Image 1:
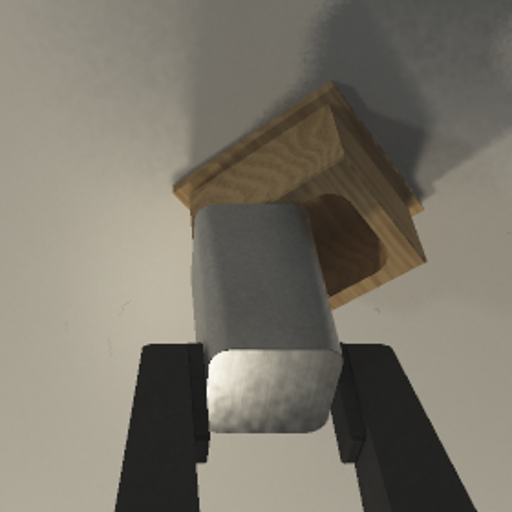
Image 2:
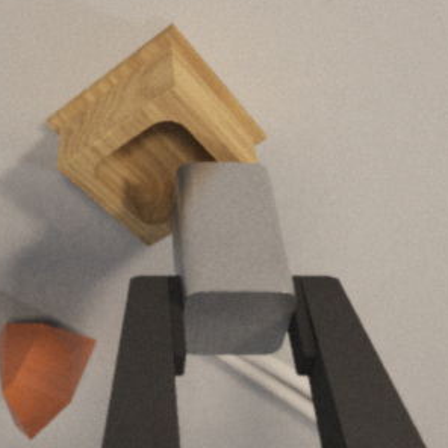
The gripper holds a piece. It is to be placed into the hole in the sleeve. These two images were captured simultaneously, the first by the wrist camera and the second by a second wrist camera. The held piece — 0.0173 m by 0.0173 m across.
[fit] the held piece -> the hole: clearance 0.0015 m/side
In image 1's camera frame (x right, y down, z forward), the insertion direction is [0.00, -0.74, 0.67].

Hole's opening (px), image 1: (311, 255)
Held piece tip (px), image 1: (247, 248)
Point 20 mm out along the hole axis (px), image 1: (331, 347)
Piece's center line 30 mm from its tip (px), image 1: (270, 392)
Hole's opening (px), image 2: (160, 176)
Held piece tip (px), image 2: (218, 197)
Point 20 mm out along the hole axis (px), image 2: (165, 252)
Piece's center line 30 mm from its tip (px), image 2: (235, 324)
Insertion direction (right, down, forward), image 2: [0.00, -0.74, 0.67]
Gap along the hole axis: 2.0 mm
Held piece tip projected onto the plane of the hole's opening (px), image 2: (217, 190)
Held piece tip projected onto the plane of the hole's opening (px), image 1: (246, 239)
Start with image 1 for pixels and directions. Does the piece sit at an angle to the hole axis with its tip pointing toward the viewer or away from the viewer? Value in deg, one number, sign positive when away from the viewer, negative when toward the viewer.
1.5
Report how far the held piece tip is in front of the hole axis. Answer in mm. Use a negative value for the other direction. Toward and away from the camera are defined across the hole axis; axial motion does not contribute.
6.2
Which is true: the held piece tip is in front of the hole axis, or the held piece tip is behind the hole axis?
In front
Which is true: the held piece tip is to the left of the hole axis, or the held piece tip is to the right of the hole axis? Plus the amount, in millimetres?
Left, 9.7 mm
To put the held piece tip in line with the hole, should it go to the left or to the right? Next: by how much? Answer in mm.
Right, 9.7 mm
